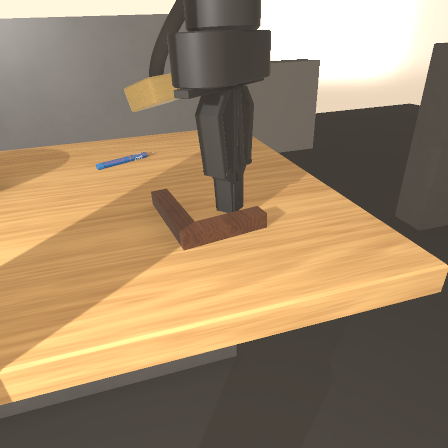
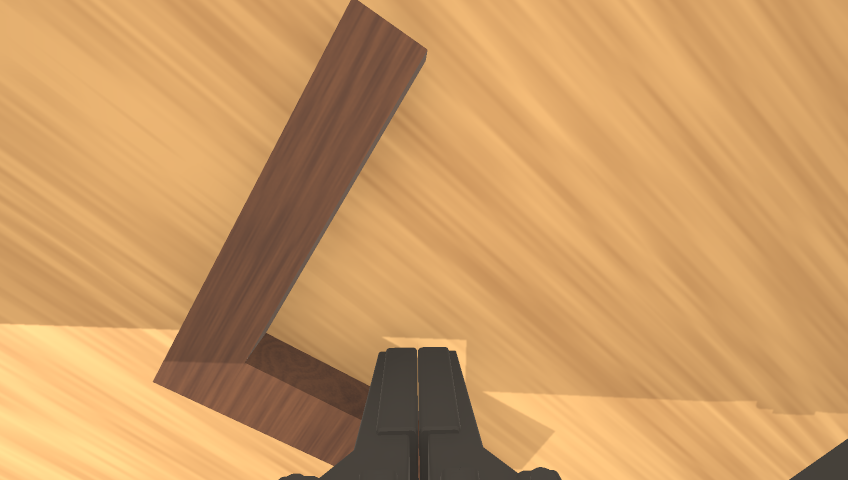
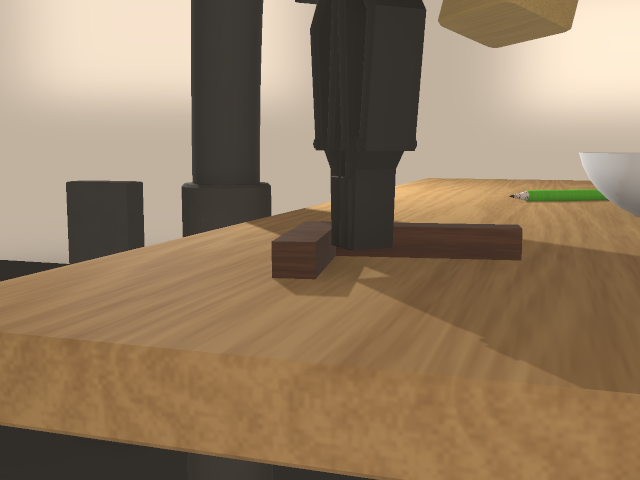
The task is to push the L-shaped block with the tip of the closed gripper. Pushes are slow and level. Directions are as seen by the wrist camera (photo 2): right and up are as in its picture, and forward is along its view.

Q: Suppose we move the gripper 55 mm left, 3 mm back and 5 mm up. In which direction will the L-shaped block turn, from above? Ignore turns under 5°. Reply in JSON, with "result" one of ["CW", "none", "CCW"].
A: {"result": "CW"}

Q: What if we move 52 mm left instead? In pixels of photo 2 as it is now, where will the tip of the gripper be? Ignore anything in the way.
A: [243, 380]

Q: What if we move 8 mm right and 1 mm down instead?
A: [443, 381]
